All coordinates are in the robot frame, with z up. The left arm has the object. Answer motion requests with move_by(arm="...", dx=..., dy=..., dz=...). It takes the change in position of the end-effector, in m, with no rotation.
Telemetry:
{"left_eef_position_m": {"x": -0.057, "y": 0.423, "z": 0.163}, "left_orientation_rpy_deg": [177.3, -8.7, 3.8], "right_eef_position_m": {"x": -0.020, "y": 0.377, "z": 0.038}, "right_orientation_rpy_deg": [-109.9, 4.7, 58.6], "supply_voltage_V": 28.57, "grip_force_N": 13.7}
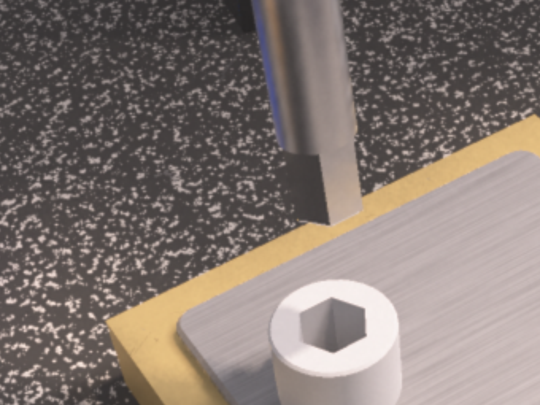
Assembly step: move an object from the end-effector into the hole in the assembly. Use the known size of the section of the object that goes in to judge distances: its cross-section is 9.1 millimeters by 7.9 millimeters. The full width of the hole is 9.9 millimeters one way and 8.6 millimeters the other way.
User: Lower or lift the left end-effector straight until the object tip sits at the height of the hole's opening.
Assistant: move_by(arm="left", dx=0.000, dy=0.000, dz=-0.020)
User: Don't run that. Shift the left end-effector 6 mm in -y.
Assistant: move_by(arm="left", dx=0.000, dy=-0.006, dz=0.000)
